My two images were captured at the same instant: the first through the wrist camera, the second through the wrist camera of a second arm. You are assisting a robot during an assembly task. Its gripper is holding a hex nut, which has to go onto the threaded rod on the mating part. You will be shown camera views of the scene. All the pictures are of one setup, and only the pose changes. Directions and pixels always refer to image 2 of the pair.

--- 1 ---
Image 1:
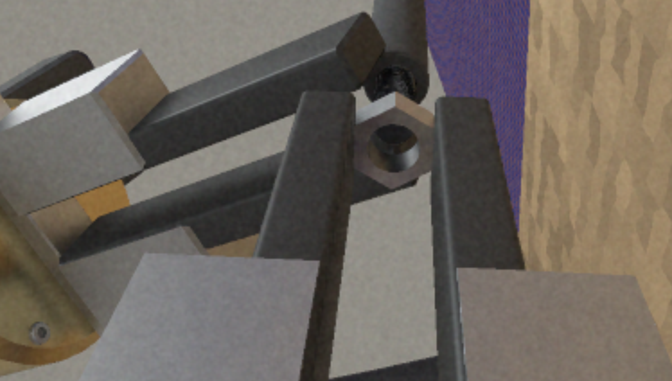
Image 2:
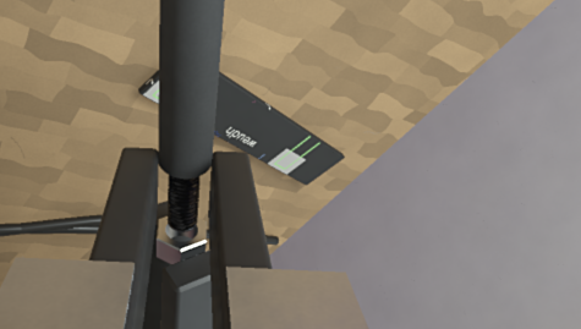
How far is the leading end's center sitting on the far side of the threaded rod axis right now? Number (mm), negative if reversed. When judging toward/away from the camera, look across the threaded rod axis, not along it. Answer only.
0
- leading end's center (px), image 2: [181, 229]
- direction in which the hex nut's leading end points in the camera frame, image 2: [0.03, -0.78, -0.62]

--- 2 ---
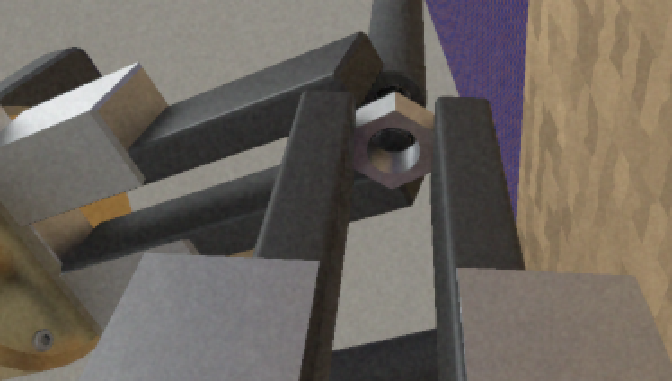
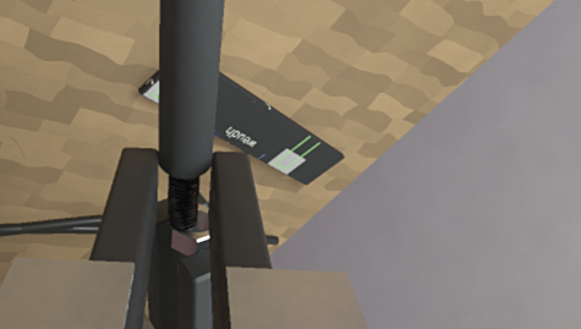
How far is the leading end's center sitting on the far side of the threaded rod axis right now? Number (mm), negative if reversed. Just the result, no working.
3
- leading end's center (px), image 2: [197, 221]
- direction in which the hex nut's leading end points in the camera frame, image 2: [0.07, -0.79, -0.60]

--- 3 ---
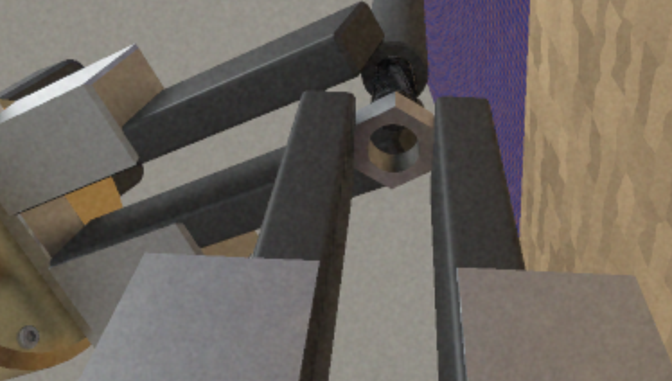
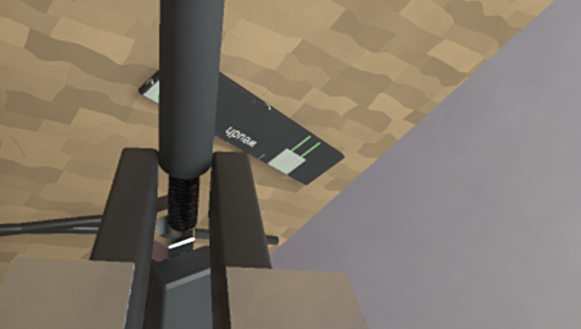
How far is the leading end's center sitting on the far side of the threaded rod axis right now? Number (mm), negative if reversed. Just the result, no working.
-1
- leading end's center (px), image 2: [169, 226]
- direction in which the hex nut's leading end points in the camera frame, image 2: [0.07, -0.79, -0.61]
